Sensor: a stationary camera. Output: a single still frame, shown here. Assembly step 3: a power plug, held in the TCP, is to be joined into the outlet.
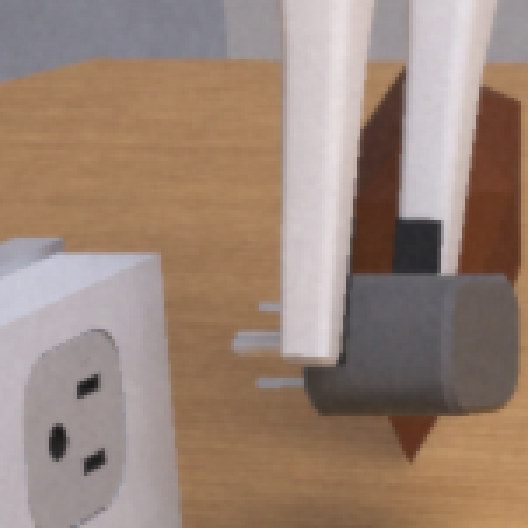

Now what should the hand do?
Tilt the power plug's rear end 2 deg to the near side, pivoting on its tip. Turn it 13 deg counterclockwise, as seen from its rear end. Shift the power plug 14.6 mm toward the bottom of the picture and 19.2 mm to the near side. Then guide it straight in.
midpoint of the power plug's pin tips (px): [251, 344]
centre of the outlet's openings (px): [76, 432]
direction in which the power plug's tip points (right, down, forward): [-0.98, 0.03, 0.19]
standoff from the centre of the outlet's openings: 21.1 mm
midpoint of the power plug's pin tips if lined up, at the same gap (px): [195, 434]
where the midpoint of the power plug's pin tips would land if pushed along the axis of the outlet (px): [136, 344]
